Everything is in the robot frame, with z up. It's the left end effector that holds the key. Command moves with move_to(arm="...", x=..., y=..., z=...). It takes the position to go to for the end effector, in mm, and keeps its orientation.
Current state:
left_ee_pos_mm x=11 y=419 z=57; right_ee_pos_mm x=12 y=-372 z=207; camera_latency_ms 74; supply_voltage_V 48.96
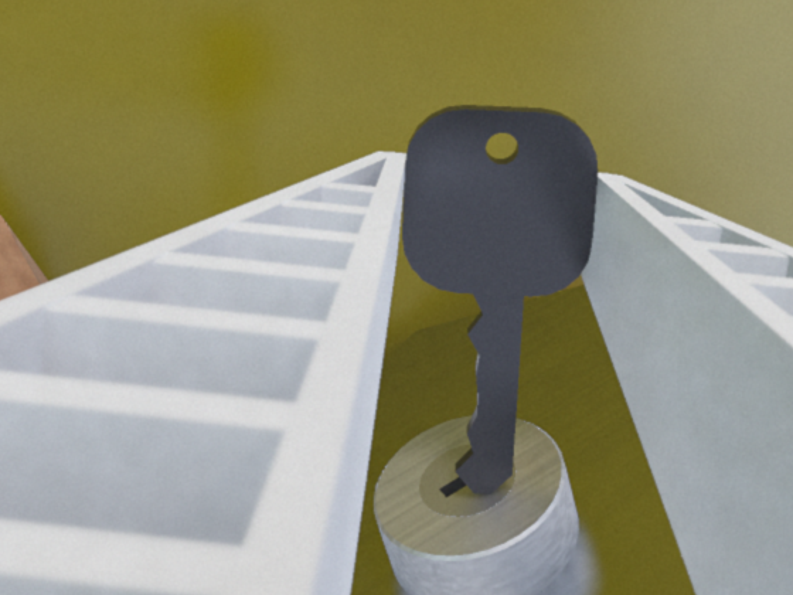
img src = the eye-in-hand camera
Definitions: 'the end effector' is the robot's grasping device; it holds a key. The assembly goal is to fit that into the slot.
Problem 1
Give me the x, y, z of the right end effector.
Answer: x=12 y=-372 z=207
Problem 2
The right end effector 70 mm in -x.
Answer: move_to(arm="right", x=-58, y=-372, z=207)
